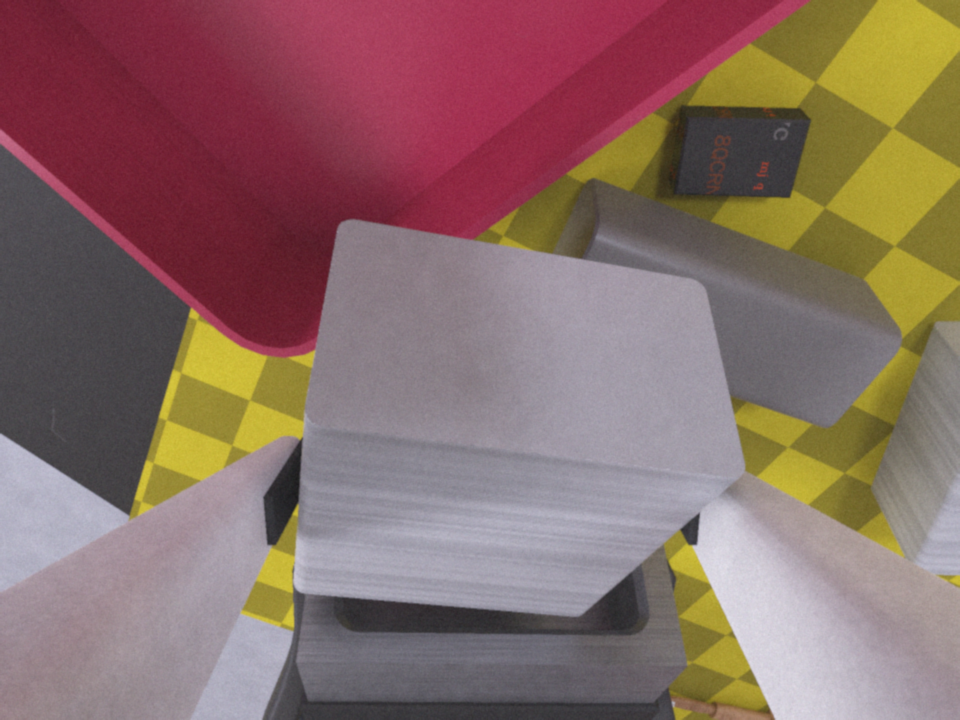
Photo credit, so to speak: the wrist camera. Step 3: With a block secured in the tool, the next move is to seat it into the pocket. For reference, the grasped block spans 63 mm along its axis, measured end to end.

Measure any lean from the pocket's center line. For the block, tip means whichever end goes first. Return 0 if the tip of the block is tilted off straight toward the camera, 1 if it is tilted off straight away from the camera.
1

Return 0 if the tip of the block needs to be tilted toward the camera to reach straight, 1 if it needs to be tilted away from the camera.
0

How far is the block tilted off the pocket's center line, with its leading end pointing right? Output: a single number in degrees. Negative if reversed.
-8

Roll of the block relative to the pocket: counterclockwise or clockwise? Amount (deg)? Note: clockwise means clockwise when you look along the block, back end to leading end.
Clockwise, 1°

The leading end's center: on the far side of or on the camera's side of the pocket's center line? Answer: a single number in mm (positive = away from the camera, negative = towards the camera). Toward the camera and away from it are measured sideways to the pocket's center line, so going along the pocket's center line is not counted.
-2

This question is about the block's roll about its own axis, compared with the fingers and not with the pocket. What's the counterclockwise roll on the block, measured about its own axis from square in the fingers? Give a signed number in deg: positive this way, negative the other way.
-1

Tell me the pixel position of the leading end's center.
(448, 519)

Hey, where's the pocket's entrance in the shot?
(492, 537)

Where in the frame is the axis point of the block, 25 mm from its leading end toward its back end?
(474, 465)

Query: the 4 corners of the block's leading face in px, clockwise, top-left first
(318, 428), (575, 460), (586, 617), (291, 592)

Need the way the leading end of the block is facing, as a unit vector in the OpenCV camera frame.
[-0.22, 0.57, 0.79]

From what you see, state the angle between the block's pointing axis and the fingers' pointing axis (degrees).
52°

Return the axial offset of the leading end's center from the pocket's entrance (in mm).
7 mm

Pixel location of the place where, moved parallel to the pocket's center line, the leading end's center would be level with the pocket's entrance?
(446, 536)

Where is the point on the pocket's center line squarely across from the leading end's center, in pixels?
(495, 520)

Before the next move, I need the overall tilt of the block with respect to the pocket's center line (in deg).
9°
